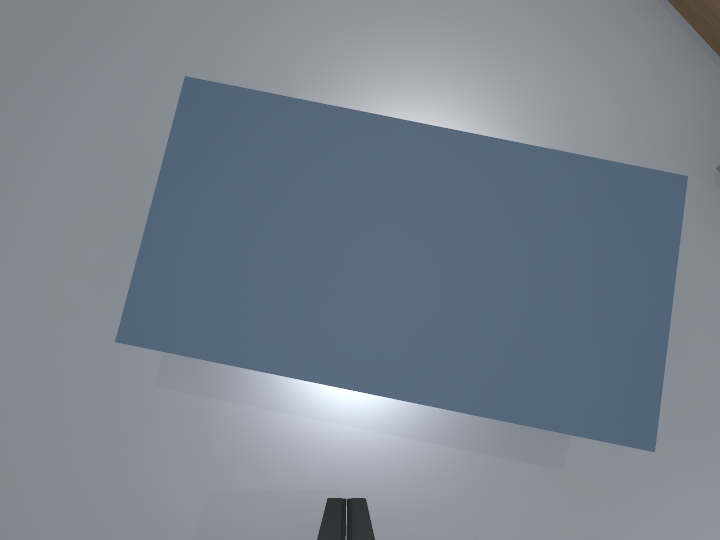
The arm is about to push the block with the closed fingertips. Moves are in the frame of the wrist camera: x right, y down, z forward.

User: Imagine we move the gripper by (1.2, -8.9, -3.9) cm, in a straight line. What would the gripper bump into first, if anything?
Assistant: The block

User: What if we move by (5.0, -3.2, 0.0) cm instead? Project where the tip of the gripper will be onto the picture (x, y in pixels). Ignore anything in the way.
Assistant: (550, 382)
